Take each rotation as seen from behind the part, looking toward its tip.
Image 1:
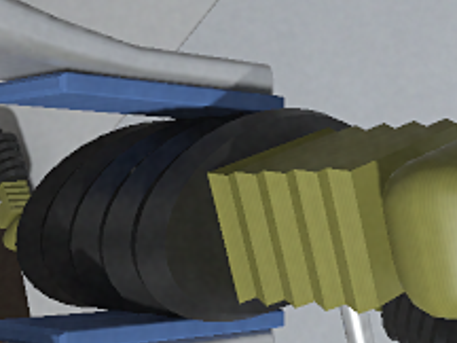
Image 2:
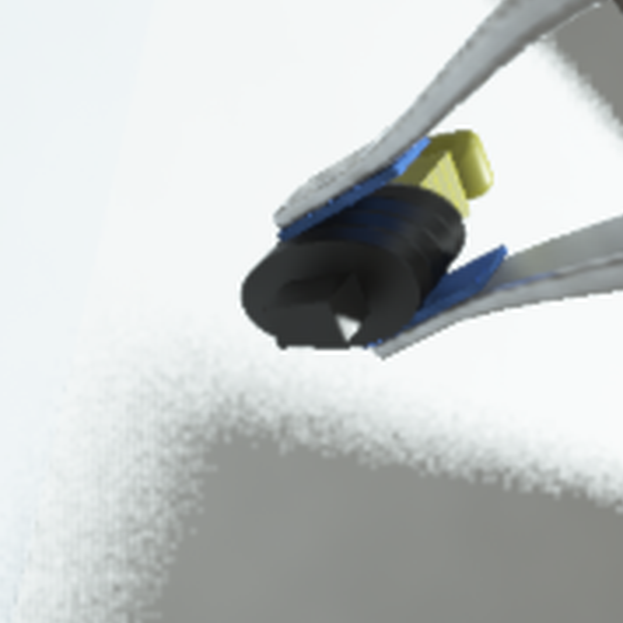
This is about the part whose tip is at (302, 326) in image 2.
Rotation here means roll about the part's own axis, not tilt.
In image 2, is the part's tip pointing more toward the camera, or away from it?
Toward

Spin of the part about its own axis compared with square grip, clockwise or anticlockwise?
Anticlockwise
